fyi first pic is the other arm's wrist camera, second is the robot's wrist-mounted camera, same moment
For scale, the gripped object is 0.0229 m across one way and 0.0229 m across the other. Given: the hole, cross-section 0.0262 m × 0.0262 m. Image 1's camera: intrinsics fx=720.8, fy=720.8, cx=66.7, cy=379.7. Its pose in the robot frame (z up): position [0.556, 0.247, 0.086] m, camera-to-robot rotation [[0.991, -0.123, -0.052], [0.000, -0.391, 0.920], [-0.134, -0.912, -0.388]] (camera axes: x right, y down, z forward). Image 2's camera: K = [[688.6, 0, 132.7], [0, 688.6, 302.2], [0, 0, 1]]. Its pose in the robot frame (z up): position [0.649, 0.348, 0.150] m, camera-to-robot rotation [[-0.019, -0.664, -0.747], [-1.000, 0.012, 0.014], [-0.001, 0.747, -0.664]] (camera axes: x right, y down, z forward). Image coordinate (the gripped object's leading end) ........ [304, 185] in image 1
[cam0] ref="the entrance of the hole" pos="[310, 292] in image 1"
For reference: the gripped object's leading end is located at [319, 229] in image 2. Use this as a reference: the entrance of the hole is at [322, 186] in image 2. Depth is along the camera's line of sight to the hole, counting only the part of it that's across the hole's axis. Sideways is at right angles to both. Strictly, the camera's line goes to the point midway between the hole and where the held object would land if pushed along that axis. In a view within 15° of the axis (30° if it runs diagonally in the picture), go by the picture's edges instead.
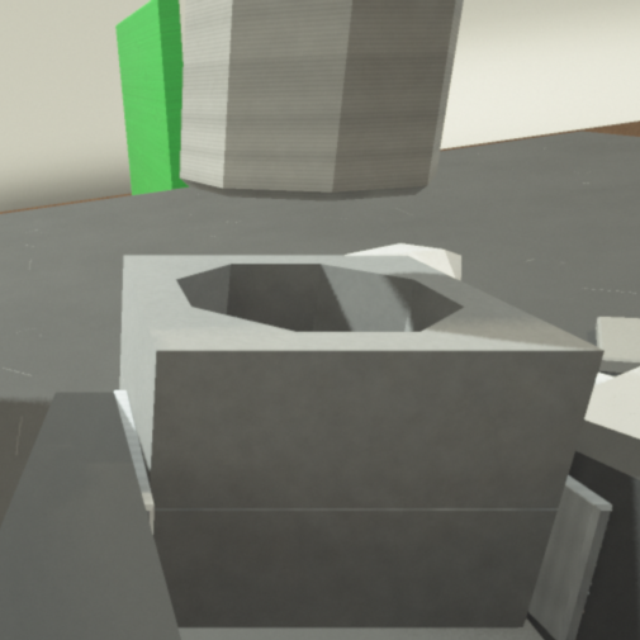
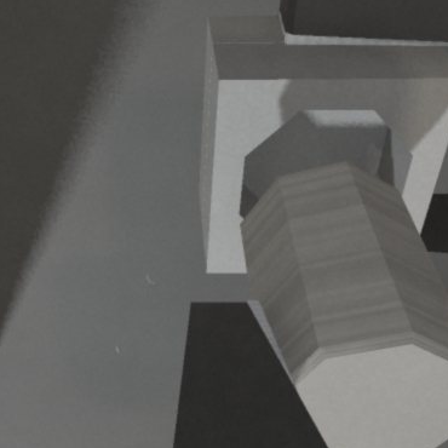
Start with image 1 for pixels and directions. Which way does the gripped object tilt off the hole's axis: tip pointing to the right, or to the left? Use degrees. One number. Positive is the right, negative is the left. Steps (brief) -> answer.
Tip at [304, 185]
10 mm back along its center line: [314, 76]
If it were straight, that would be at [317, 76]
The difference has a component of 2.9 px to the left
At about 11.04 px/mm, that's 2.9 / 11.04 = 0.3 mm
Its tail end leans asin(0.3 / 10) = 2° that way, so its tip points to the right
Answer: 2
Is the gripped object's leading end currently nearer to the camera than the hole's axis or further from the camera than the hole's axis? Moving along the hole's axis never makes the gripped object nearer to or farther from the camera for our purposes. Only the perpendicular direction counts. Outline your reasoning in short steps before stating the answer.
Image 1: tip at [304, 185], hole at [310, 292]
Image 2: tip at [319, 229], hole at [322, 186]
Let g be the gap along the axis, d the offset away from image 1's camera, and s the offset to the right in image 1
s ≈ -1.8 mm
In image 1 it looks 10.5 mm out along the axis: 0.97 g + 0.24 d = 10.5
In image 2 it looks -2.5 mm across the axis (right is positive): -0.73 d + 0.69 s = -2.5
Solving: g = 10.4 mm, d = 1.7 mm
Answer: Further
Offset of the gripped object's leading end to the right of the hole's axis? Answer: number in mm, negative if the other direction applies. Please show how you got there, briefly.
Tip at [304, 185], hole at [310, 292]
Gap along the axis ≈ 10.4 mm
Pushed straight in, it lands at [292, 286]
Its miss has a component of 18.3 px to the left
Scale that way ≈ 10.05 px/mm
Offset = 18.3 / 10.05 = 1.8 mm
Answer: -1.8
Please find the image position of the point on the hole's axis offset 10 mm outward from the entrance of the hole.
[323, 192]
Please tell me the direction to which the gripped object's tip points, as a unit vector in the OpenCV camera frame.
[0.03, 0.93, 0.37]
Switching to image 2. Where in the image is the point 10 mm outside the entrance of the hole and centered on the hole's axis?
[335, 221]
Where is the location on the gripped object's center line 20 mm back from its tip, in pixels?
[346, 320]
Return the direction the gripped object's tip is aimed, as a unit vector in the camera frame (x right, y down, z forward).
[0.03, -0.67, 0.74]
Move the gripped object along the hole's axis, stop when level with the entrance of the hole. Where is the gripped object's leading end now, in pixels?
[308, 192]
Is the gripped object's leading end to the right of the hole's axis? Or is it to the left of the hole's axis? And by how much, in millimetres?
2.5 mm left
